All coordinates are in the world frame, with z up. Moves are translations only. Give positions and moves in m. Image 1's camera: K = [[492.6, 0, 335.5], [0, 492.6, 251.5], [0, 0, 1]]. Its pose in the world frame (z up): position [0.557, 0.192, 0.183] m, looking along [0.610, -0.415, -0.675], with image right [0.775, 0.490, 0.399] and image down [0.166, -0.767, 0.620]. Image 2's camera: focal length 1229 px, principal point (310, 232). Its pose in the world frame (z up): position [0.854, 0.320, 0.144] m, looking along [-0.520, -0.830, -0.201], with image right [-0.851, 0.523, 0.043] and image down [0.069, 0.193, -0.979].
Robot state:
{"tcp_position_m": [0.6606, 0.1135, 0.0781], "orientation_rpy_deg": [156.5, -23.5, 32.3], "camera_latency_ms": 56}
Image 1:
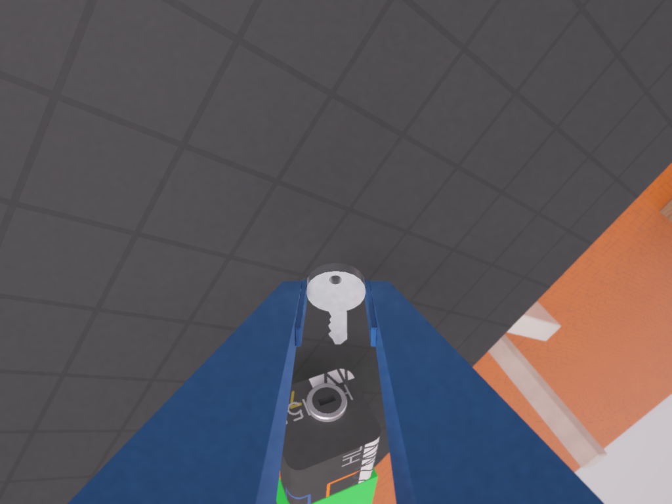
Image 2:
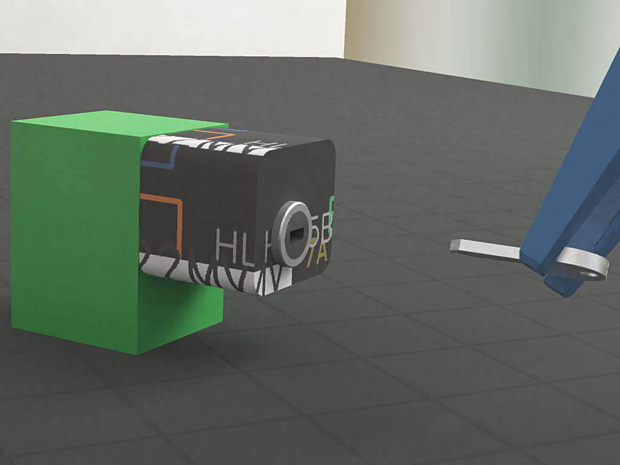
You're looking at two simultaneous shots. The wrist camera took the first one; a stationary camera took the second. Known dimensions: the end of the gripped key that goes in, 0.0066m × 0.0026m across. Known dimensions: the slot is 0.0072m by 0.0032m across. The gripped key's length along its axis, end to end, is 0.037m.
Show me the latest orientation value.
[156.5, -23.5, 32.3]
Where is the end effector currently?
[0.6606, 0.1135, 0.0781]
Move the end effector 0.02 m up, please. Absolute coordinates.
[0.6606, 0.1135, 0.0981]
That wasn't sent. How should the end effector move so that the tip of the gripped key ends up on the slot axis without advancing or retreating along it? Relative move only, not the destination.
[-0.0010, -0.0006, -0.0036]
